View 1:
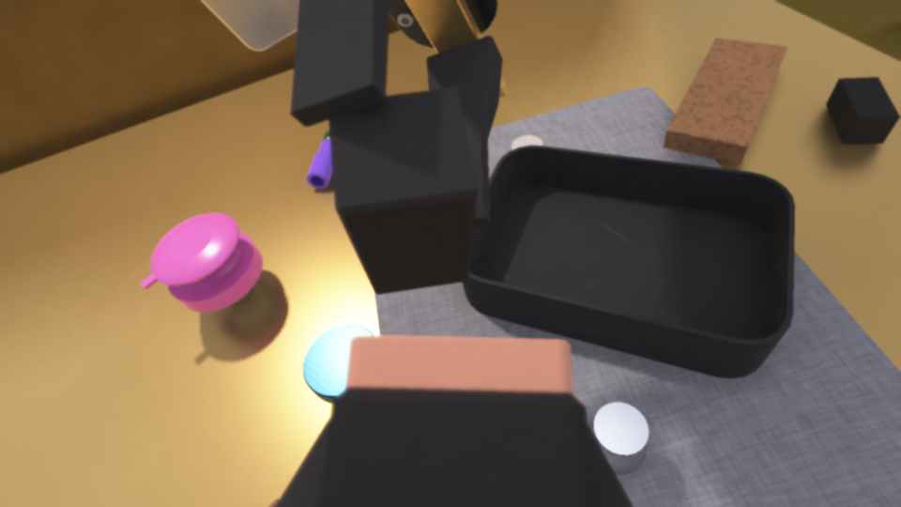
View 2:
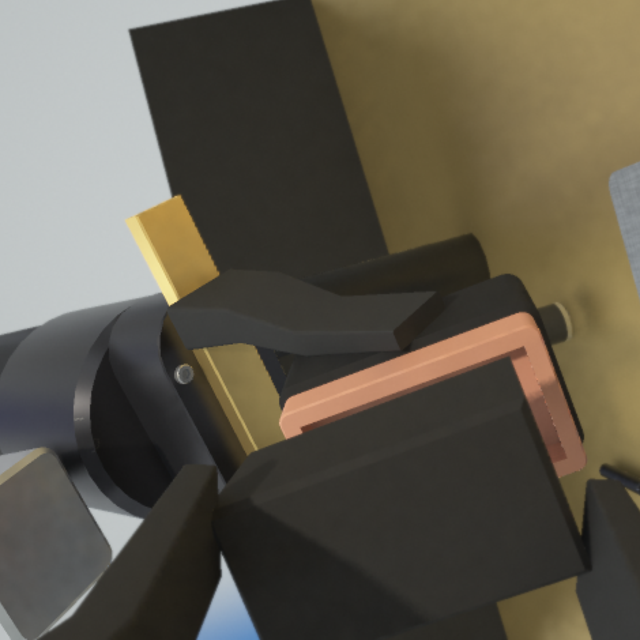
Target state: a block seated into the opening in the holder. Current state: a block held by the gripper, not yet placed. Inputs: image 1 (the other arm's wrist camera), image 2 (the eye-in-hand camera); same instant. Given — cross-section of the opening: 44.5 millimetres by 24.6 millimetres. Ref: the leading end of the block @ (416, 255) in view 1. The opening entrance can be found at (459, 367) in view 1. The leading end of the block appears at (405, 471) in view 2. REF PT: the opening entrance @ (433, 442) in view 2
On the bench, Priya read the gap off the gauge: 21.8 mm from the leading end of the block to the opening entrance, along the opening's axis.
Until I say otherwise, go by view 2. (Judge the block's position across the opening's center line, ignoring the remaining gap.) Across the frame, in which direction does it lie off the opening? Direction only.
left
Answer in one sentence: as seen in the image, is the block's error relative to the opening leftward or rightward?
Its error is leftward.
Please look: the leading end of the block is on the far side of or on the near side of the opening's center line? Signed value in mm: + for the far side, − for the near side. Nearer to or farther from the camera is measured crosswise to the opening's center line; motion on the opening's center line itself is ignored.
-7.8
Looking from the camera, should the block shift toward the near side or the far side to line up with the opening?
Far side
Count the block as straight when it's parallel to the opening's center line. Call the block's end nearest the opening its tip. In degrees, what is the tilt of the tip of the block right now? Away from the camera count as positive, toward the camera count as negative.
+10°
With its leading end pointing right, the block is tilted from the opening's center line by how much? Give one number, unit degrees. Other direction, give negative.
3
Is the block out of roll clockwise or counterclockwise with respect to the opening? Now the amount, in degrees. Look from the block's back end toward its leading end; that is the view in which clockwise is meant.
1 degree counterclockwise
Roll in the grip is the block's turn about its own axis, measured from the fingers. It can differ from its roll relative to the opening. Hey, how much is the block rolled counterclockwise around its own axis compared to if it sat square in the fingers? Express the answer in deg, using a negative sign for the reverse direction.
24
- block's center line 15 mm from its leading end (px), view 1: (407, 191)
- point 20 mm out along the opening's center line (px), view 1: (461, 268)
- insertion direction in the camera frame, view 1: [-0.03, 0.92, -0.38]
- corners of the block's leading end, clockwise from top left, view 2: (260, 453), (505, 362), (556, 489), (312, 573)
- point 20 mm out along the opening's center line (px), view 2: (439, 506)
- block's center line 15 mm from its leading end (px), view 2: (398, 515)
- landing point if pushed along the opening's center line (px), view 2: (405, 406)
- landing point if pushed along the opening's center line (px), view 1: (410, 364)
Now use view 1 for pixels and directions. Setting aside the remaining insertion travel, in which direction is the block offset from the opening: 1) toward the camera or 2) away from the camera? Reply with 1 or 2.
1
